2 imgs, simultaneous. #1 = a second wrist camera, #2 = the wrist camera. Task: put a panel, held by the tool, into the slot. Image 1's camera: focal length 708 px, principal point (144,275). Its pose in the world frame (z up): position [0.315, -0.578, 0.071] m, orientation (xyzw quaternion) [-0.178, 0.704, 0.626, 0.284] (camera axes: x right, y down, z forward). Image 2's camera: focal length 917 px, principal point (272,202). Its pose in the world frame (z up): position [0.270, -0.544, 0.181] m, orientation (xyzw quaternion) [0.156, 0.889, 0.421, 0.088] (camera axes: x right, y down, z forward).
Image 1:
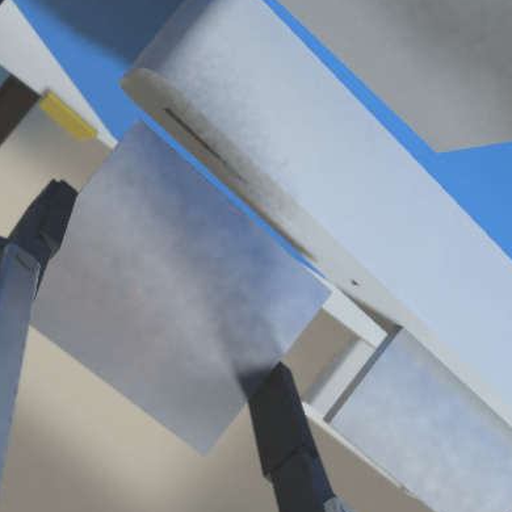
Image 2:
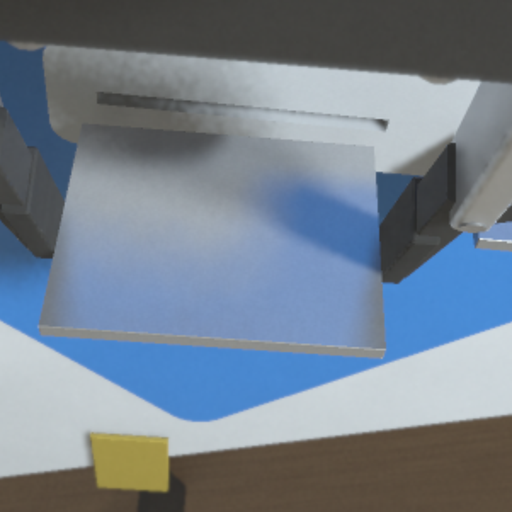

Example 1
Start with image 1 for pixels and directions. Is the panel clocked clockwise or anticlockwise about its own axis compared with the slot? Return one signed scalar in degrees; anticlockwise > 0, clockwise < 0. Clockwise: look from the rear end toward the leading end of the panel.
1

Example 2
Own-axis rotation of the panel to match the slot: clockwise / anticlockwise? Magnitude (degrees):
1° clockwise

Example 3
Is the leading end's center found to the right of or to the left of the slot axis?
left

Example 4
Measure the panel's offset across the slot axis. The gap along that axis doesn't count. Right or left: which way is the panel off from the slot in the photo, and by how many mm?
Left, 4.2 mm

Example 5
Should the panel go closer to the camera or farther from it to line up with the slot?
Closer

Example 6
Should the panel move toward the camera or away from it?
toward
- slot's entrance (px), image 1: (266,201)
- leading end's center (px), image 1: (238,209)
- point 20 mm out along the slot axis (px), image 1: (217,263)
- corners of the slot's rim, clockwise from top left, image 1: (163,109), (168,107), (360,286), (352,284)
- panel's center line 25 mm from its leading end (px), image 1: (178,286)
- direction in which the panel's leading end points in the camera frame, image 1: [0.62, -0.78, 0.06]
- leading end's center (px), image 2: (229,139)
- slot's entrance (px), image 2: (243,112)
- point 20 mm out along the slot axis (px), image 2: (239,175)
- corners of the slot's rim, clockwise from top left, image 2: (96,91), (389,120), (385,131), (97,103)
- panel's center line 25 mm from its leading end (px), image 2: (222,222)
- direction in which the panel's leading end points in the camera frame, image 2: [0.03, -0.78, 0.63]
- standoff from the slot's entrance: 5.2 mm
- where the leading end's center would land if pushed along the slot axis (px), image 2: (230,123)
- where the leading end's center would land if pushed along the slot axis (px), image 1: (251,194)

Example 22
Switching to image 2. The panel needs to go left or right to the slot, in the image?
Right
